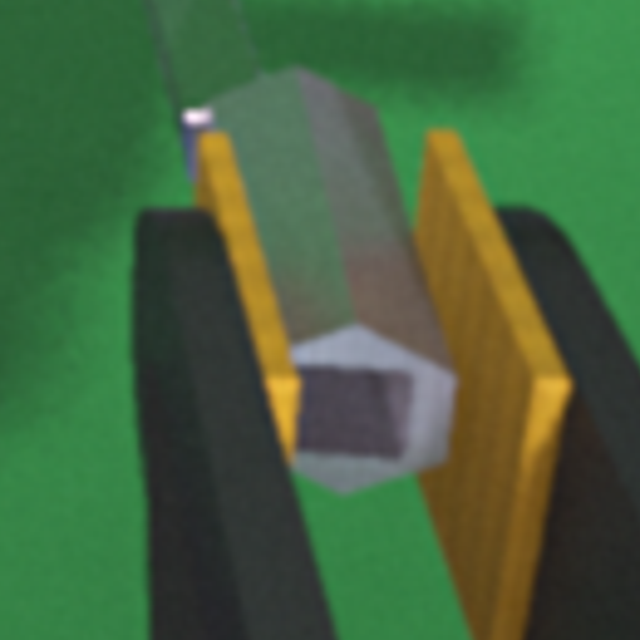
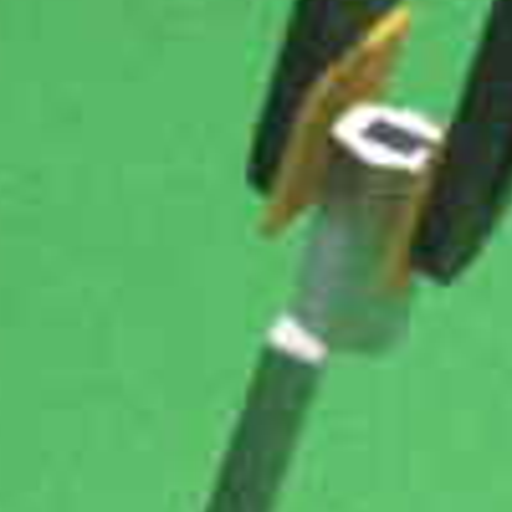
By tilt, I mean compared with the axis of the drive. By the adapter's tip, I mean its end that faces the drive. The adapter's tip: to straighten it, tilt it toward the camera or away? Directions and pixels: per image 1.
Toward, by 3.5°.

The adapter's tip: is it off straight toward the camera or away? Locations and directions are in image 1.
Away, by 3.5°.

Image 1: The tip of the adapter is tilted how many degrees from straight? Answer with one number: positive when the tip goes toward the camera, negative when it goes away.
-3.5°

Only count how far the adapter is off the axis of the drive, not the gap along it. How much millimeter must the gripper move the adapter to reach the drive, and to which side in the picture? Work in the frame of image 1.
4.0 mm to the left

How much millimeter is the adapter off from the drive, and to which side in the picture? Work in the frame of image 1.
4.0 mm to the right

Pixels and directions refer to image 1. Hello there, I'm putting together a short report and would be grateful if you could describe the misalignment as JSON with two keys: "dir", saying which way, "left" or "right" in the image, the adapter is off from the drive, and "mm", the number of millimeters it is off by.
{"dir": "right", "mm": 4.0}

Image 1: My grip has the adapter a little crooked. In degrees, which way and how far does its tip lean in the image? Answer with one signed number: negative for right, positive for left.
-4.7°

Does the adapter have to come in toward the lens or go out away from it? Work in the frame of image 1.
out

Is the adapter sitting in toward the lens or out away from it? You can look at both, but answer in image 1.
in

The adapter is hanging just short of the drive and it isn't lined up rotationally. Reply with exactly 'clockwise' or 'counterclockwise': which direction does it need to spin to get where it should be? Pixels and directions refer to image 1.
counterclockwise

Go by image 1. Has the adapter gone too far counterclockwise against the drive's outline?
No
